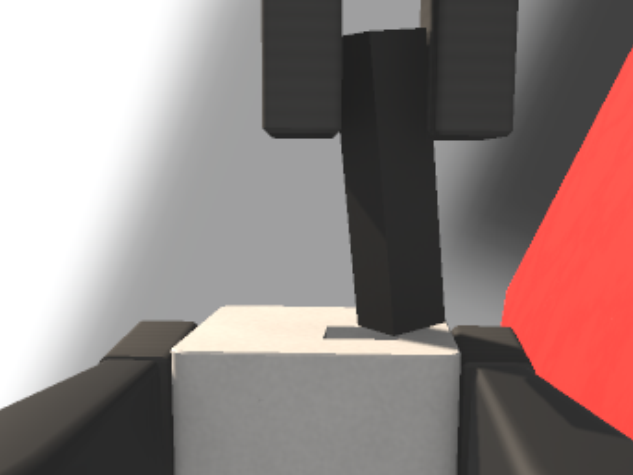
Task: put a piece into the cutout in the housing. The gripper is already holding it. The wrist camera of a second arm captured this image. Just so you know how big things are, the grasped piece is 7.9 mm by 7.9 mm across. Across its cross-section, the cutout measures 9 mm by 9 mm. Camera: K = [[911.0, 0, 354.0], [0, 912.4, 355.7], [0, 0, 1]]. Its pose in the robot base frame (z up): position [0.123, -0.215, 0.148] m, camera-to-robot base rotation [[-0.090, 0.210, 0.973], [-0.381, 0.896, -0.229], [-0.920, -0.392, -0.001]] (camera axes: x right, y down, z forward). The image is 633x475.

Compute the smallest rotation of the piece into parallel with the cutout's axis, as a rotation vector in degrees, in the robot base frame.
[6, 0, 5]

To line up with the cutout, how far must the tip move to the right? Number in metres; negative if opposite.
-0.005

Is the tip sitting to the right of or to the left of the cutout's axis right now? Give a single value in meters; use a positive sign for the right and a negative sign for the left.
+0.005

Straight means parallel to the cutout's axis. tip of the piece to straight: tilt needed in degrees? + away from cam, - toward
-5°

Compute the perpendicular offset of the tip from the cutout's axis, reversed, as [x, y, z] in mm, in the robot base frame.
[-0.8, 2.4, 4.6]

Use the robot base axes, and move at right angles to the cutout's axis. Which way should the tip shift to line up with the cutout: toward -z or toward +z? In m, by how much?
0.005 m +z

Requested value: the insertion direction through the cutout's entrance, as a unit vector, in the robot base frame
[0.40, 0.84, -0.37]

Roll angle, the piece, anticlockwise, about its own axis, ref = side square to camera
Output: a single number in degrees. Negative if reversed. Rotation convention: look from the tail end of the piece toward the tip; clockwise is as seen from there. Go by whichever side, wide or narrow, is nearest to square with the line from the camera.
+35

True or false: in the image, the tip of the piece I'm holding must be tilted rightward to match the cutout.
False

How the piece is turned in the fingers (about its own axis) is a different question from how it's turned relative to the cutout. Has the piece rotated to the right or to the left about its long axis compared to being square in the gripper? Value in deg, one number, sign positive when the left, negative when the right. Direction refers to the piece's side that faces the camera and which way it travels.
-30

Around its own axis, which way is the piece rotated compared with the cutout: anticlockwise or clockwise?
anticlockwise

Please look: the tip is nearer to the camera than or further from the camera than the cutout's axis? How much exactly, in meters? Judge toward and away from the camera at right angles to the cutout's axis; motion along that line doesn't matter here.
0.002 m further

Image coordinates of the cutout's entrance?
(361, 332)

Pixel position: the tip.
(401, 324)

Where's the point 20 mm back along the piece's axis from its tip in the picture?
(388, 163)

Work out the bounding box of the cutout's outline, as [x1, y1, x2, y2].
[322, 326, 397, 339]

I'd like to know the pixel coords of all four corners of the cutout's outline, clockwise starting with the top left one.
(327, 326), (396, 327), (397, 339), (322, 338)

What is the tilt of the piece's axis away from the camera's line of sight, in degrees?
75

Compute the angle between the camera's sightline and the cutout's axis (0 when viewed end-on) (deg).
80

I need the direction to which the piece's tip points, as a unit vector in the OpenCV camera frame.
[0.09, 0.95, 0.28]

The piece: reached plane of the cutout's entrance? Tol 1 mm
yes

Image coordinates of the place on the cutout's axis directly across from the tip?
(361, 325)

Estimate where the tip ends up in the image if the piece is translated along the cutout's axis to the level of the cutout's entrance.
(400, 331)
